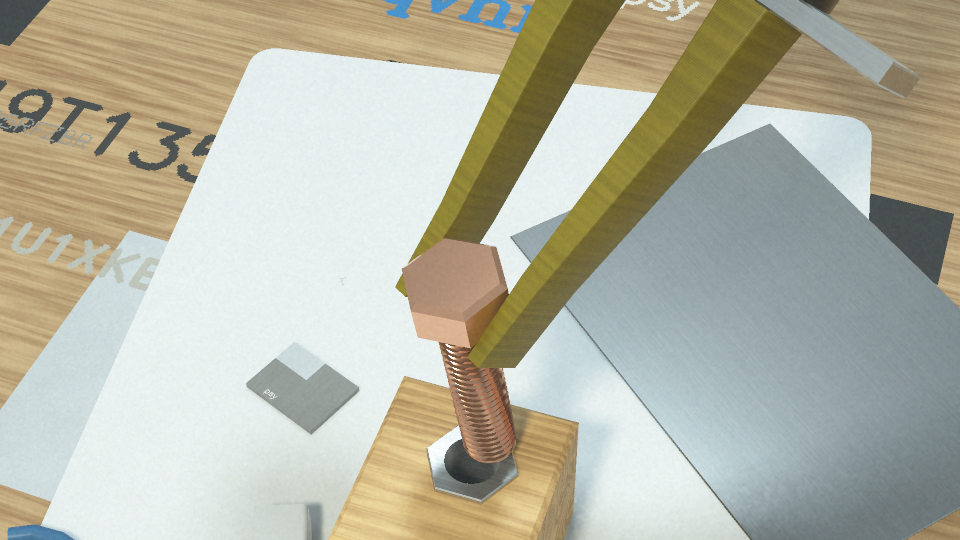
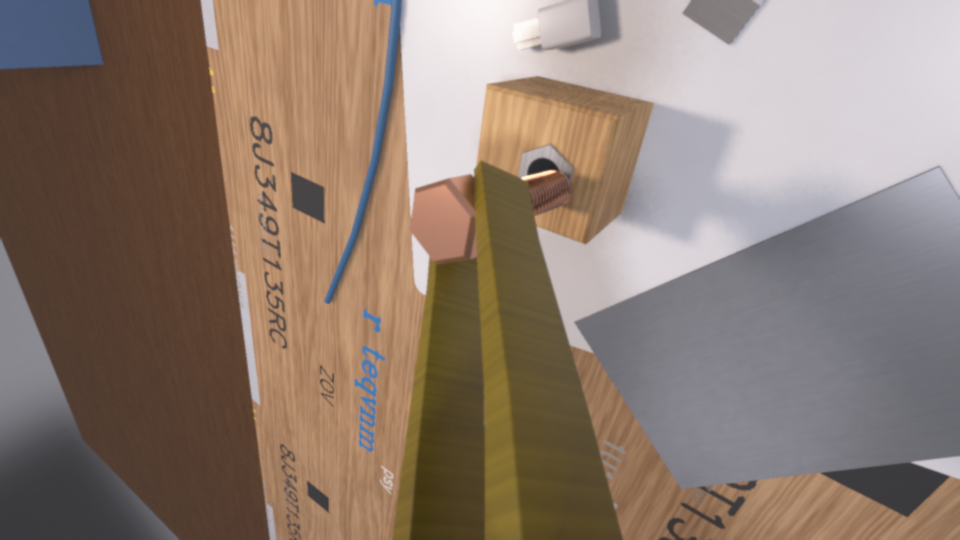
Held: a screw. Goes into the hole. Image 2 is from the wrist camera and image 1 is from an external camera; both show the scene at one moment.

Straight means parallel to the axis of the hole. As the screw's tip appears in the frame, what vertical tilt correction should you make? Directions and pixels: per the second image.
Tip tilted up

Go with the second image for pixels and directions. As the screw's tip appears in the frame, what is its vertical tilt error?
Tip tilted down

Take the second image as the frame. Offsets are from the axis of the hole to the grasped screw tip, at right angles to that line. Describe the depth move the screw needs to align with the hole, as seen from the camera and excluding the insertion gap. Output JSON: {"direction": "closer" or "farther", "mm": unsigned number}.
{"direction": "farther", "mm": 2.9}

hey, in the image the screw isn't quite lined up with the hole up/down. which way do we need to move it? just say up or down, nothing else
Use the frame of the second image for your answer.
up

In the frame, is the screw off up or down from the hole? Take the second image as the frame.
down

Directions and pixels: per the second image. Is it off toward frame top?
No
